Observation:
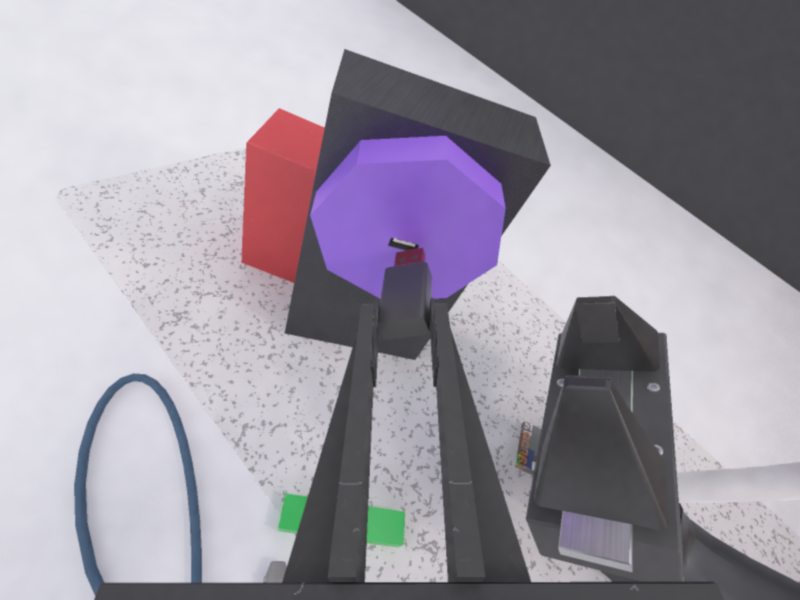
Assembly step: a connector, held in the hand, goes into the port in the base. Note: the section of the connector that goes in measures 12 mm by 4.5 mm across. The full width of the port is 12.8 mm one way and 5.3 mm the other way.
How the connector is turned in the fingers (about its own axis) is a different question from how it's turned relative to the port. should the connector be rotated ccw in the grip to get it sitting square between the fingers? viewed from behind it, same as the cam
no

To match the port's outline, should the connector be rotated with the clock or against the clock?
with

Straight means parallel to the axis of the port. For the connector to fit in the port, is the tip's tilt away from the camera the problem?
Yes

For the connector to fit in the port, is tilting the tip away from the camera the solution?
No

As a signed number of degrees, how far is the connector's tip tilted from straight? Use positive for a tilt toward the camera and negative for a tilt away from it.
-4°

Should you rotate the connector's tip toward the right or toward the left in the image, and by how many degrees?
Toward the left, 3°

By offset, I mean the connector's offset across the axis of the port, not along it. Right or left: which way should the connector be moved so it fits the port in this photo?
left

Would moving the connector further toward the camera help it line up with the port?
Yes

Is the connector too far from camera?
Yes
